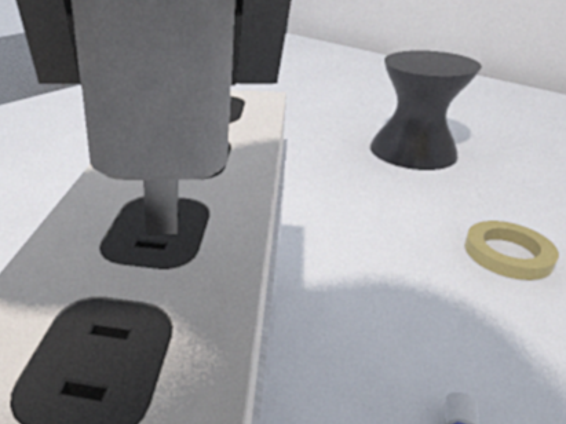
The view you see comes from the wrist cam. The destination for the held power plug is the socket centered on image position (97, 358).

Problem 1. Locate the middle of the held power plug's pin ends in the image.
(163, 215)

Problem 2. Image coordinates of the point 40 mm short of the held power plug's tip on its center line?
(157, 24)

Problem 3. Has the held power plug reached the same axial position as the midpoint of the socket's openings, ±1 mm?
No

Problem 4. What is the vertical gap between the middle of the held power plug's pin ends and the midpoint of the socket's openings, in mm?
10.3 mm

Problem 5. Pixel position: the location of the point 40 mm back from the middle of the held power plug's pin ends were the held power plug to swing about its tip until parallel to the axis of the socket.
(148, 25)

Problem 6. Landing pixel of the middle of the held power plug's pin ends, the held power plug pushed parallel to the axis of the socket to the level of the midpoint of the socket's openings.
(166, 253)

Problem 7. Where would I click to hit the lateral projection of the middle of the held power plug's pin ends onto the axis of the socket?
(89, 315)

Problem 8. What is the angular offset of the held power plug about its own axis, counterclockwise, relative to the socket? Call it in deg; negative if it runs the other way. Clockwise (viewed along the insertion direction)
13

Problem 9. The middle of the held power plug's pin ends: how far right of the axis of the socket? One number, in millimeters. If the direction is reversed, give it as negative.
15.8

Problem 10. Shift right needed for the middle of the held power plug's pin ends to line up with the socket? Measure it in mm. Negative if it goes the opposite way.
-15.8

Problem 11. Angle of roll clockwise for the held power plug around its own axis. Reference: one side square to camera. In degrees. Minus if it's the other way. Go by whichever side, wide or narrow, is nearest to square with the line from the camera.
3

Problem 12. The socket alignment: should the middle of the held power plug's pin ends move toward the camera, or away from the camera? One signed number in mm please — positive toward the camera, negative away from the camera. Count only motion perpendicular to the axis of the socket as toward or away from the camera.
25.9

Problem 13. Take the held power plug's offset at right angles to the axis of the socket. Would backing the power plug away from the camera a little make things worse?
Yes

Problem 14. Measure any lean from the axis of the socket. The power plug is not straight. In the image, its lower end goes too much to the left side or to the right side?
left

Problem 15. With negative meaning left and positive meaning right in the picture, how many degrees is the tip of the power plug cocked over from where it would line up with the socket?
-2°

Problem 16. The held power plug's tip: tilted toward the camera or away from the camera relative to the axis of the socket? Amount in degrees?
0°
